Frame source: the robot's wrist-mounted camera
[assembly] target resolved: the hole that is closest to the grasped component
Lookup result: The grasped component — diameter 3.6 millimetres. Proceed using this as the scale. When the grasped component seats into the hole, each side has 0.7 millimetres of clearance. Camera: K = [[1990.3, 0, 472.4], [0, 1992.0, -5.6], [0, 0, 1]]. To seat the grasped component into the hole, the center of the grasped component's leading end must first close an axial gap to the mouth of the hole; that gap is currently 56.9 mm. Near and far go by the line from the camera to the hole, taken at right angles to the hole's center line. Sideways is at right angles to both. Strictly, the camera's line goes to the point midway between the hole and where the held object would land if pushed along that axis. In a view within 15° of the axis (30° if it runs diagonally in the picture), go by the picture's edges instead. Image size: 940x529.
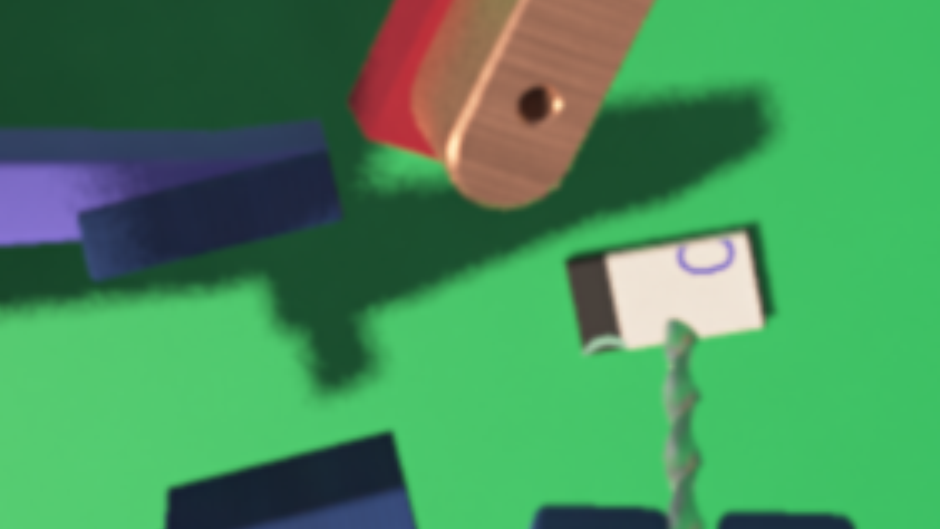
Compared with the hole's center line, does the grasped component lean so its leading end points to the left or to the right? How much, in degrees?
20° right

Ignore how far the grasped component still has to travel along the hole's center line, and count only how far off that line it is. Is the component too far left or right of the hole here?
left

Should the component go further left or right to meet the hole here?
right

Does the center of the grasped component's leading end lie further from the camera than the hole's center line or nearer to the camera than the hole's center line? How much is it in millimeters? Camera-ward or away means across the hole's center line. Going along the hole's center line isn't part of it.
5.5 mm nearer

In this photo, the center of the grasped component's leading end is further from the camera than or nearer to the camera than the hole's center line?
Nearer
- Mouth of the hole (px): (538,105)
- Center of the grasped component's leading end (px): (681,327)
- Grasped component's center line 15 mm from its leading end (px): (684,424)
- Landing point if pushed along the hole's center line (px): (501,86)
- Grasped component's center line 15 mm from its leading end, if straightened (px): (745,413)
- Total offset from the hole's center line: 5.9 mm
